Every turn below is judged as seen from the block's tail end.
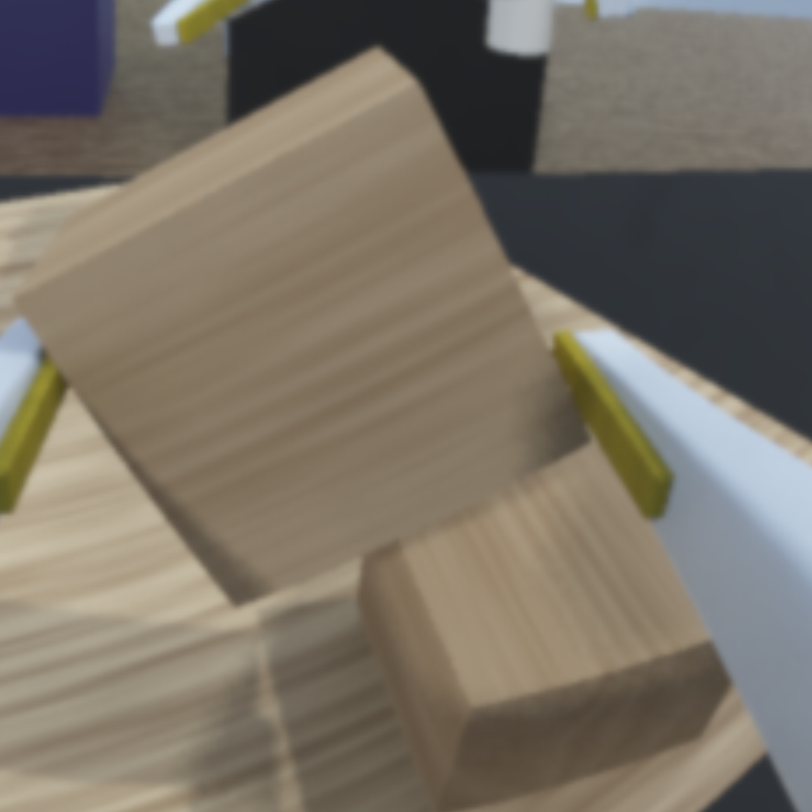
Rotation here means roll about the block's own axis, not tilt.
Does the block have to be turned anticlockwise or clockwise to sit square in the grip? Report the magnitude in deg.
clockwise, 30.6 degrees

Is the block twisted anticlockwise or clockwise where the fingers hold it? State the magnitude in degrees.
anticlockwise, 30.6 degrees
